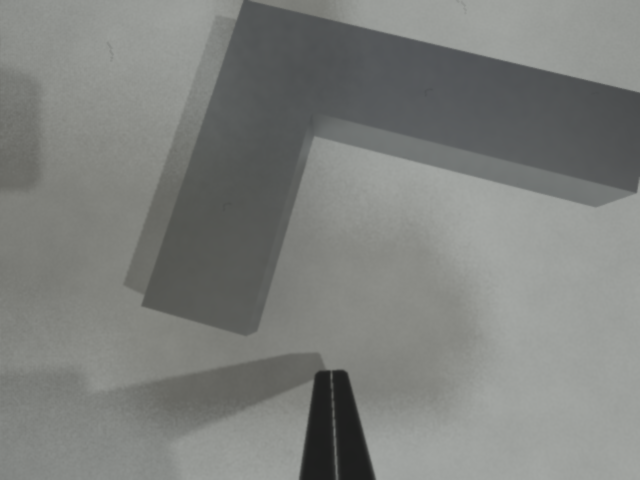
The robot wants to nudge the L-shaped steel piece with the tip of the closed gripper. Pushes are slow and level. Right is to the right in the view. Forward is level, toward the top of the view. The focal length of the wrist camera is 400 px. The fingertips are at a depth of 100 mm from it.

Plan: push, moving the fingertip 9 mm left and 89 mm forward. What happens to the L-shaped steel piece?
It slides, and turns clockwise by about 20° (seen from above).
